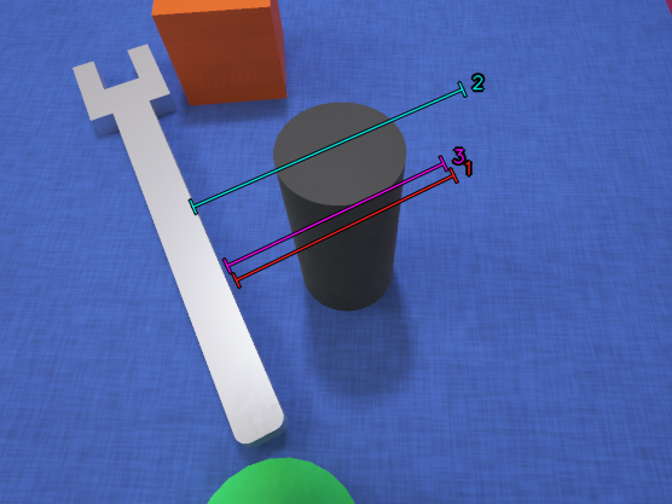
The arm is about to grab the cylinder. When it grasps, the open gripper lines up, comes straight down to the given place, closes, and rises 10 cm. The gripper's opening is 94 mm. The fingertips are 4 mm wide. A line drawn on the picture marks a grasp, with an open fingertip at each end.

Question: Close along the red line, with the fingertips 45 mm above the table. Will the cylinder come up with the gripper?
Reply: Yes.
